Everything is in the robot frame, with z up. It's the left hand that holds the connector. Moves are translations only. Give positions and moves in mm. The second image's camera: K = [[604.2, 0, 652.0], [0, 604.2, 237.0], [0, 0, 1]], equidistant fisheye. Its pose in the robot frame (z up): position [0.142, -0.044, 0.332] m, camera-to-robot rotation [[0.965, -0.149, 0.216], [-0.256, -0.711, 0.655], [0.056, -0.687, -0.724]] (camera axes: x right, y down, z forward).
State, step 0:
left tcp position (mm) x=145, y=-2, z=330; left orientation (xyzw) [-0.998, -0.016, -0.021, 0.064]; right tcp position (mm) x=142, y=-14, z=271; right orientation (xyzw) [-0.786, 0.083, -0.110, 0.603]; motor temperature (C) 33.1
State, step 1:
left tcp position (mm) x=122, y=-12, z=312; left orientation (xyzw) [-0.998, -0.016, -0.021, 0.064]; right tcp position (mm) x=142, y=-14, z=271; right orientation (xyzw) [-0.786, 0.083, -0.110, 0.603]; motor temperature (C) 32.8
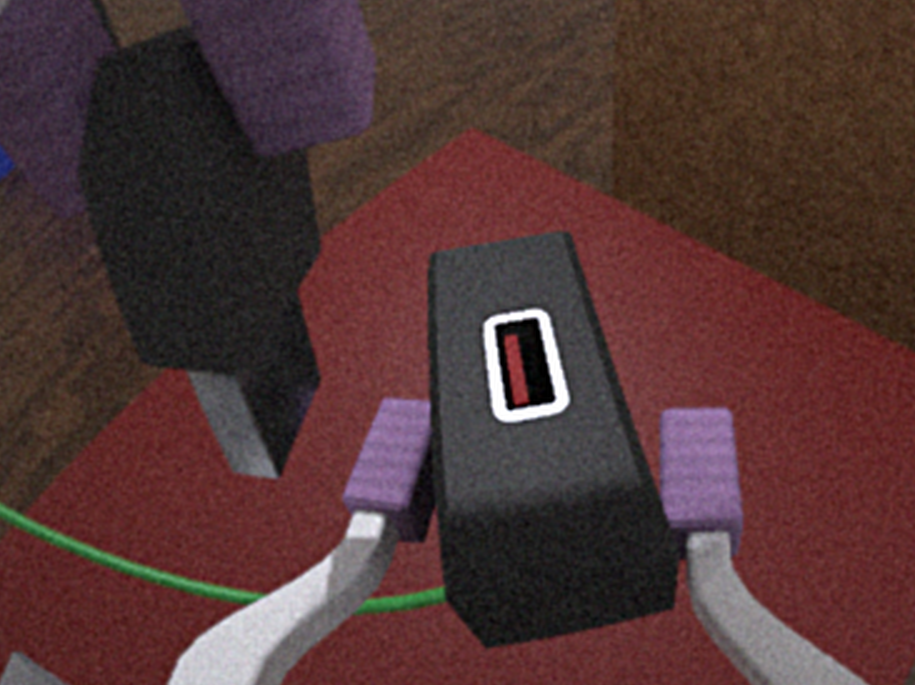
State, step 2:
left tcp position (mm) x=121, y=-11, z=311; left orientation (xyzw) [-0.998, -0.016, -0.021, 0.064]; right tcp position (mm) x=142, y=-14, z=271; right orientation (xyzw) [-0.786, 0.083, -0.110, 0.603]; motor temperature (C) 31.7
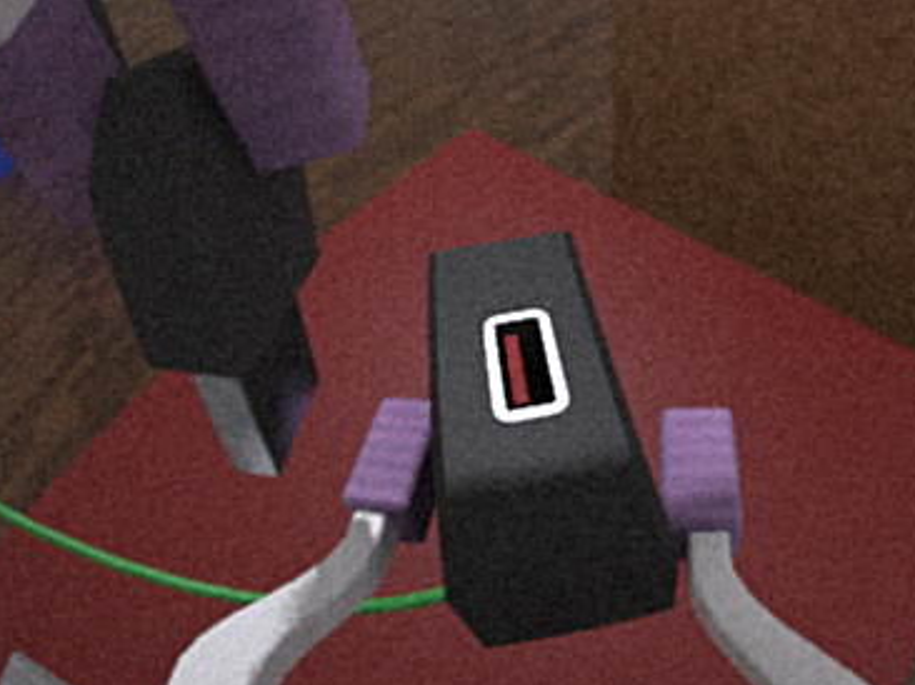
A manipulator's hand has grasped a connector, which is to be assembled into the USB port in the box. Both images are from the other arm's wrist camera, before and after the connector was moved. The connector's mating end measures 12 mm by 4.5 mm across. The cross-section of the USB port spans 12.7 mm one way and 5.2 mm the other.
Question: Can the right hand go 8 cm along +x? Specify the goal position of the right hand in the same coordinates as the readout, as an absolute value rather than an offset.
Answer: x=222, y=-14, z=271
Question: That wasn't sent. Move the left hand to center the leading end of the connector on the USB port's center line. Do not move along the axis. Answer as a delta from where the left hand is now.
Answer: x=22, y=9, z=-2
